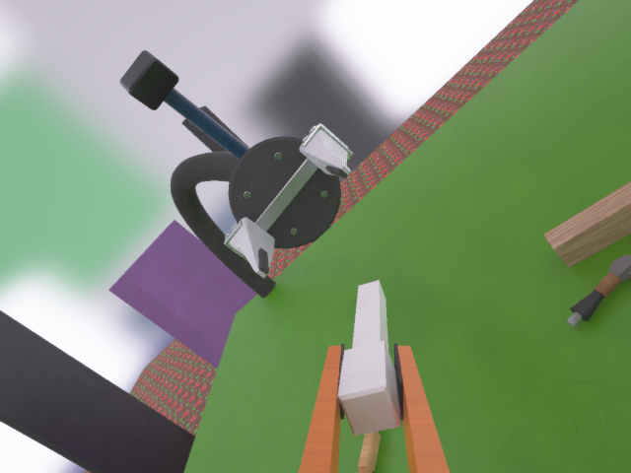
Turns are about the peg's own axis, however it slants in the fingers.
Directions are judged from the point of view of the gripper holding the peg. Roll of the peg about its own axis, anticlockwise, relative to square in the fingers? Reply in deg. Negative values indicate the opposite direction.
+16.7

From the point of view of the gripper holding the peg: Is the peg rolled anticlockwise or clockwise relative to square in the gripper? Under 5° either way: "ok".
anticlockwise

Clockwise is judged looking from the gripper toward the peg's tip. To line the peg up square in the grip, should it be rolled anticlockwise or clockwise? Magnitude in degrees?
clockwise, 16.7°

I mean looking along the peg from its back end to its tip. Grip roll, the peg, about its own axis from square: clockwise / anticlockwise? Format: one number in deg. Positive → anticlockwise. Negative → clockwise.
+16.7
